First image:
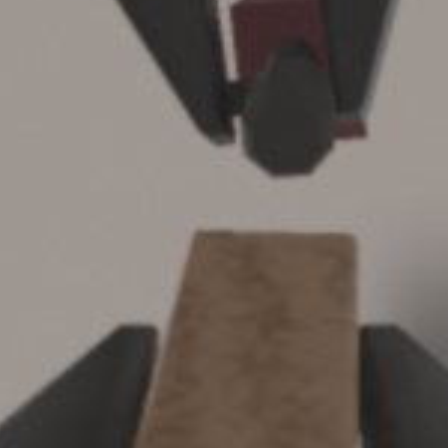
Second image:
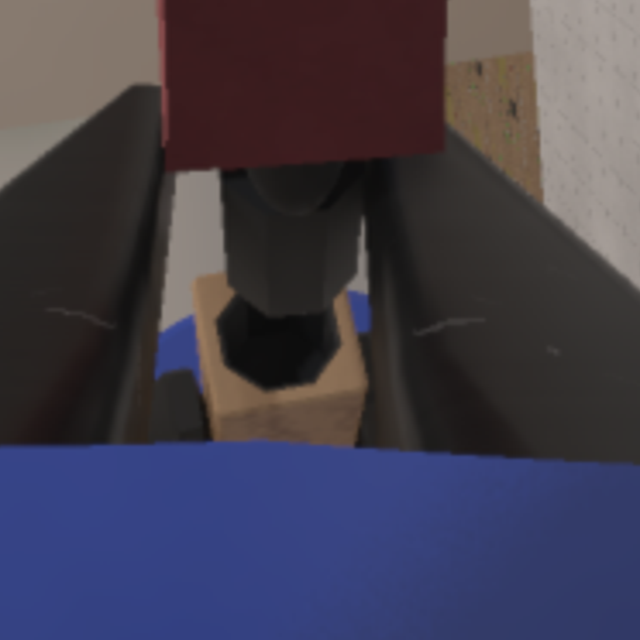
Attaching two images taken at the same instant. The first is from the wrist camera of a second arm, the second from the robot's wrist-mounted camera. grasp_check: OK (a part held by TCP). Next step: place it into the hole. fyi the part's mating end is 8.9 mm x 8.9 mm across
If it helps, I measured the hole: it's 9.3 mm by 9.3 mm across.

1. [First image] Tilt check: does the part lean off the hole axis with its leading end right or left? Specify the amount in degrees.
Left, 1 degree

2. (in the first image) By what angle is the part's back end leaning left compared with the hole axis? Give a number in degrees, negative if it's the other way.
-1

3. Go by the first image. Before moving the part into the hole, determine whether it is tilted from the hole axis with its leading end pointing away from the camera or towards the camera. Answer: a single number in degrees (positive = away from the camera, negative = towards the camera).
-5

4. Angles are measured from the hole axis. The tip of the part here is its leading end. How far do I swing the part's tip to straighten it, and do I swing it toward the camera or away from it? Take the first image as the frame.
5°, away from the camera

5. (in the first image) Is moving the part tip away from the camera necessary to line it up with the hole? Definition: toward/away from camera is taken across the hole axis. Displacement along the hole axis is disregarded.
Yes

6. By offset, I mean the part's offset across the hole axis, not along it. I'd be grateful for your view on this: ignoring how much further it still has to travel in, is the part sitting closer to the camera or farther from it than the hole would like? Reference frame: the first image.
closer

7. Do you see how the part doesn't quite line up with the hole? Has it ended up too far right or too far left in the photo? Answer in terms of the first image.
It's ended up too far left.

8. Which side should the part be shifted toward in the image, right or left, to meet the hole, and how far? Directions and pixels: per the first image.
Right, 0.8 mm

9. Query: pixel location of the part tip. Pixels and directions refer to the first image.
[285, 139]

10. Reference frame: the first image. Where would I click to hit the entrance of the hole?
[274, 304]

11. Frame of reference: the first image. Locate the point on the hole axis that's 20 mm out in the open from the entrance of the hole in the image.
[286, 203]

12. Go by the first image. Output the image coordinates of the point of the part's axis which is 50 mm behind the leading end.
[306, 36]

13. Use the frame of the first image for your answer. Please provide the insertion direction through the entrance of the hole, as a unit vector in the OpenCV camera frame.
[-0.10, 0.47, -0.88]

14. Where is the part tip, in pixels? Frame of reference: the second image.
[289, 271]

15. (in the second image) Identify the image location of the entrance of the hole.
[278, 332]

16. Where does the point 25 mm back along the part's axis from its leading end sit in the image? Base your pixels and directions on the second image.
[290, 70]

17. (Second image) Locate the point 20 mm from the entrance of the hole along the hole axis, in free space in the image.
[281, 243]

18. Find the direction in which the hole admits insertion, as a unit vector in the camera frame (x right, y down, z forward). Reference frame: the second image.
[0.03, 0.50, 0.86]

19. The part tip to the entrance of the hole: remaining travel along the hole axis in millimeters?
25.1 mm

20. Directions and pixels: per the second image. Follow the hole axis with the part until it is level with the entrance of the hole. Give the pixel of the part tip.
[284, 380]

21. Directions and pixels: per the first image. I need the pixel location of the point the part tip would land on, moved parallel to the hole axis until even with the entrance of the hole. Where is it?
[269, 256]

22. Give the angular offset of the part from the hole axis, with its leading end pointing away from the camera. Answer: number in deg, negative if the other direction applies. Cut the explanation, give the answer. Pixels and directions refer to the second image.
-5

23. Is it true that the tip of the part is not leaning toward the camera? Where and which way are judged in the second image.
No
